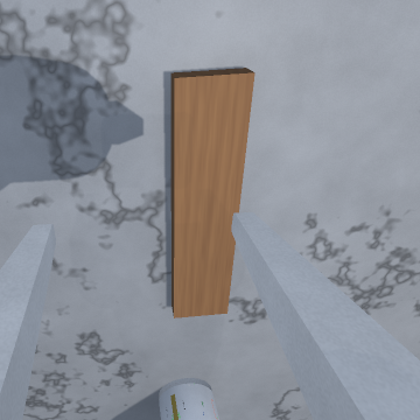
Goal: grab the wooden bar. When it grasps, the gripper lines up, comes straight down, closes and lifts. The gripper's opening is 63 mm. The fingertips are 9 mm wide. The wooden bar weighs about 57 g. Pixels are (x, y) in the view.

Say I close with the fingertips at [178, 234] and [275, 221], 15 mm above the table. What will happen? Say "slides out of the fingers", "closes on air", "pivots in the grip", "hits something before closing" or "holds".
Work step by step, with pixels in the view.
Way in: clear.
Between the pads: nothing. They close 3 mm short of it.
Answer: closes on air
